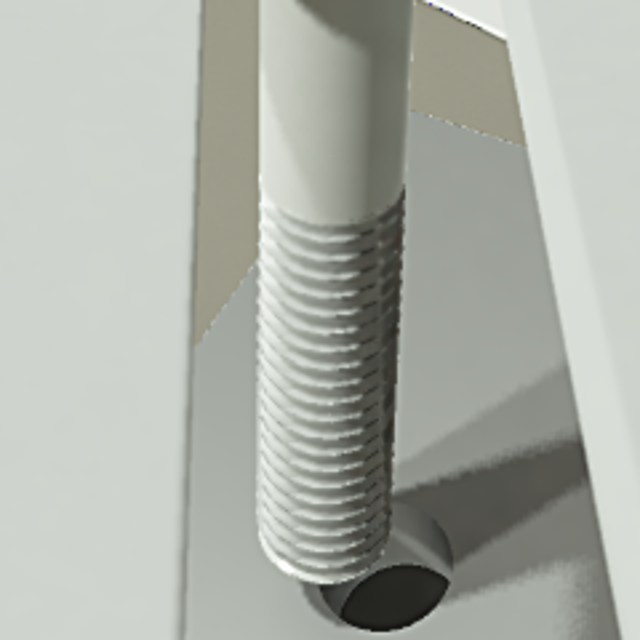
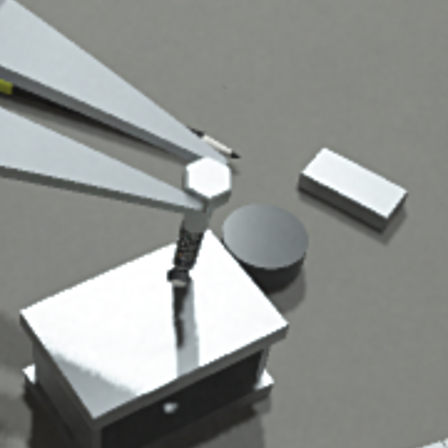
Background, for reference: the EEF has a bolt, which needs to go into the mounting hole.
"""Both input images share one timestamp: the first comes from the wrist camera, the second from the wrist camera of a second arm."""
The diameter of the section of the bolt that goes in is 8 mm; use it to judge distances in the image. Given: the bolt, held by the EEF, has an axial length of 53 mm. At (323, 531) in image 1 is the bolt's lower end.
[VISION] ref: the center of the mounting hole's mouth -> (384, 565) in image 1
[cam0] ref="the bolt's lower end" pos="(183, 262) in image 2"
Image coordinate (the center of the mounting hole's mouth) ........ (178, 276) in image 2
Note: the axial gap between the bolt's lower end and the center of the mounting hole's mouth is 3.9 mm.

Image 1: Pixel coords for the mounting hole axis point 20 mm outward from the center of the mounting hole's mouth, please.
(324, 362)

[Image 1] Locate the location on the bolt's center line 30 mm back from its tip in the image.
(333, 129)

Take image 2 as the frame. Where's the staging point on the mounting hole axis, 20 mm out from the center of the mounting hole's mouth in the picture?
(183, 234)

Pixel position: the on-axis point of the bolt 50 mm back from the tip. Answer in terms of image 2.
(207, 182)

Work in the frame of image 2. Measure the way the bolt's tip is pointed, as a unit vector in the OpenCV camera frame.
[-0.11, 0.27, 0.96]

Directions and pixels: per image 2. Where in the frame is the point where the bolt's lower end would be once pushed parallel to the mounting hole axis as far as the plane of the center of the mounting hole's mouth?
(182, 270)

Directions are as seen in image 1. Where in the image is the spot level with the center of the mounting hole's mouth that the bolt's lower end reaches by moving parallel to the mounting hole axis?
(334, 567)

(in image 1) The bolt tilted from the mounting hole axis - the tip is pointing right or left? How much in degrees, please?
left, 13.4°

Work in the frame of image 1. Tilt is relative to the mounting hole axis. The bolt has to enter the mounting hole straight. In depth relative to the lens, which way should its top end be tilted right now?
Toward the lens

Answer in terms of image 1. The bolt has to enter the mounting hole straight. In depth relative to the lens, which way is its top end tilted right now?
Away from the lens

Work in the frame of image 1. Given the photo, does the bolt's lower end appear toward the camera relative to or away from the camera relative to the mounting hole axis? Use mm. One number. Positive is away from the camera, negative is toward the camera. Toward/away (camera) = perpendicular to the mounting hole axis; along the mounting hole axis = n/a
0.9

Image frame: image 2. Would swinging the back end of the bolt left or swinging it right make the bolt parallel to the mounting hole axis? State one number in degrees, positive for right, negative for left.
-4.0
